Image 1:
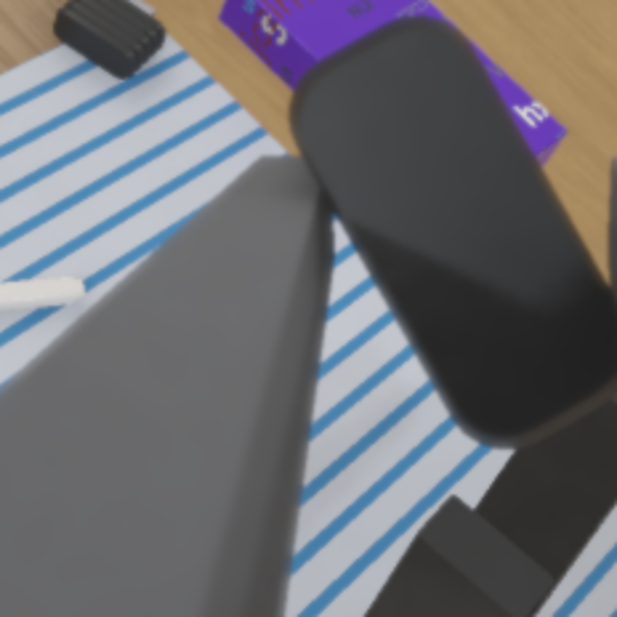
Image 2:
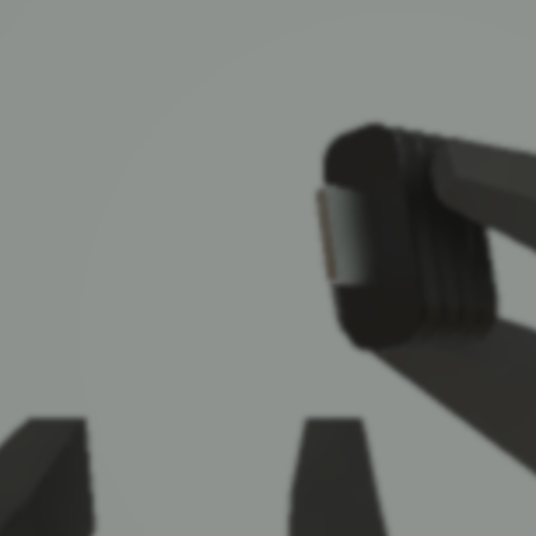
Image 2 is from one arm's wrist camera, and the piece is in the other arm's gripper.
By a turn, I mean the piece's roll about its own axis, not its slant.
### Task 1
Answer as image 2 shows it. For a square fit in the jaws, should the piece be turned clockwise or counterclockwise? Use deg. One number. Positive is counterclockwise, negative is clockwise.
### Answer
29.8
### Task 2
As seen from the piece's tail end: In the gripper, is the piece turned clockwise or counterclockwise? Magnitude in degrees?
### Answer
Counterclockwise, 29.8°
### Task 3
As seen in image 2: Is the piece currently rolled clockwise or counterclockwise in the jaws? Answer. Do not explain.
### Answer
Clockwise
